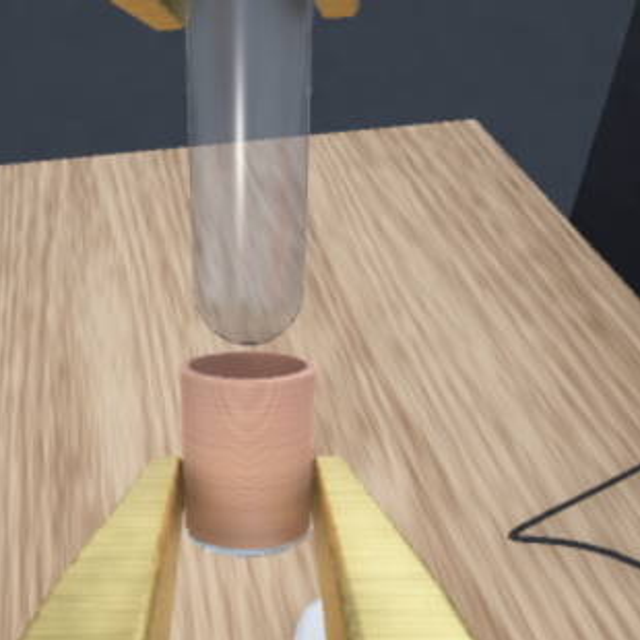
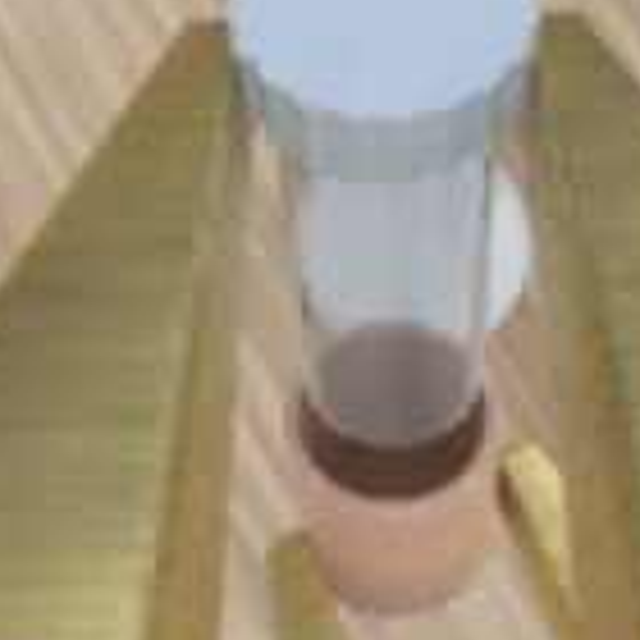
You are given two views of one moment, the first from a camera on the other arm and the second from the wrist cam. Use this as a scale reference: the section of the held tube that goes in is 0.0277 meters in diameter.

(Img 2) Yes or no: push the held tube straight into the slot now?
Yes. It's lined up and straight, so push it straight in.
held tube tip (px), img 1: (248, 343)
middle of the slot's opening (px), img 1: (247, 364)
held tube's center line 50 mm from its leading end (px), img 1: (248, 124)
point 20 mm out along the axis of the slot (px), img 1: (247, 283)
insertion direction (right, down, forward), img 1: [0.00, 0.93, 0.38]
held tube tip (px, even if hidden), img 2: (393, 397)
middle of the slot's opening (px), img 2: (392, 412)
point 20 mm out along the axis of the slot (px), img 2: (390, 351)
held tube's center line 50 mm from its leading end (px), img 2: (389, 223)
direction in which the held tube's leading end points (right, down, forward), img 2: [0.00, 0.57, 0.82]
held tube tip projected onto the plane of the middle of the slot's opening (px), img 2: (394, 413)
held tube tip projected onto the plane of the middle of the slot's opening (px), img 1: (248, 364)
